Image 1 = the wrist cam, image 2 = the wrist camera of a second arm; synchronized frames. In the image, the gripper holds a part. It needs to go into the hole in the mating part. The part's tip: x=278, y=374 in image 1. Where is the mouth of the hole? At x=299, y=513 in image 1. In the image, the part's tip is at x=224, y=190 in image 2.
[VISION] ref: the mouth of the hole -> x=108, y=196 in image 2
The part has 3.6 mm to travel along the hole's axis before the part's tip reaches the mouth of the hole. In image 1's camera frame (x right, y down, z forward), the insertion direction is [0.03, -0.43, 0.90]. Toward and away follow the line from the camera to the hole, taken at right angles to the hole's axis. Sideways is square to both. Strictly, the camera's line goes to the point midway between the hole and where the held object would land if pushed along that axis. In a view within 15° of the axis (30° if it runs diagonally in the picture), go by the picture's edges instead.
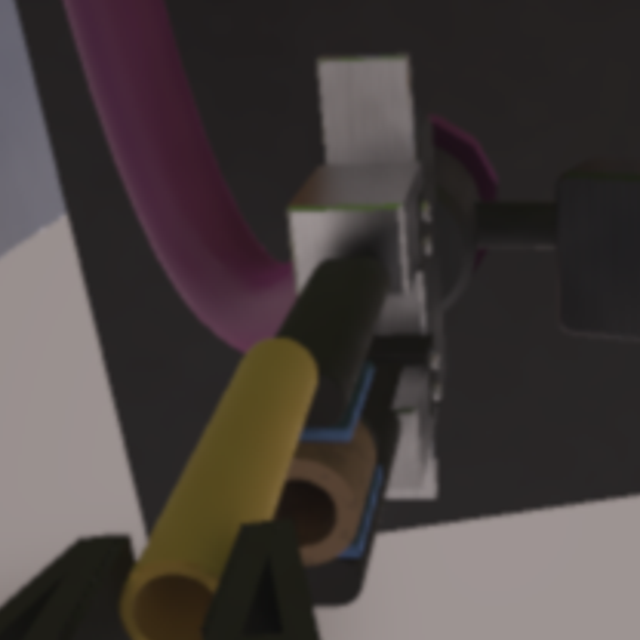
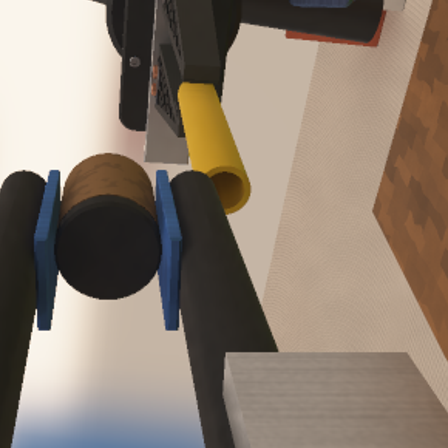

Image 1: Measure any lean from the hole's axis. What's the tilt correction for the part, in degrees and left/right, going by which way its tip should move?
1.8° right
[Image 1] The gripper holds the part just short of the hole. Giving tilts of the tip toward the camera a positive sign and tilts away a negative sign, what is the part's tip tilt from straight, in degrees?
-2.7°
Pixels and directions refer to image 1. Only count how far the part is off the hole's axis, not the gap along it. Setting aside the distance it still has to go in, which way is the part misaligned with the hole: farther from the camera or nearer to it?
Nearer
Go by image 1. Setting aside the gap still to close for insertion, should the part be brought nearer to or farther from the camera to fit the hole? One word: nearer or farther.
farther
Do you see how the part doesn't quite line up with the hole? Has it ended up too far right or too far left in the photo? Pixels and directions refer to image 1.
It's ended up too far left.
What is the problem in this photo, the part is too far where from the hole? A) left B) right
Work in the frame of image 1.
A
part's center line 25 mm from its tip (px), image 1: x=255, y=430
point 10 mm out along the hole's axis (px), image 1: x=289, y=540
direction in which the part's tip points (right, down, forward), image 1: [-0.01, -0.41, 0.91]
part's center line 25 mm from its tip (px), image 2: x=213, y=151
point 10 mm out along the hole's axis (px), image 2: x=108, y=181
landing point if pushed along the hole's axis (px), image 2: x=226, y=196
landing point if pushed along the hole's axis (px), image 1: x=283, y=366
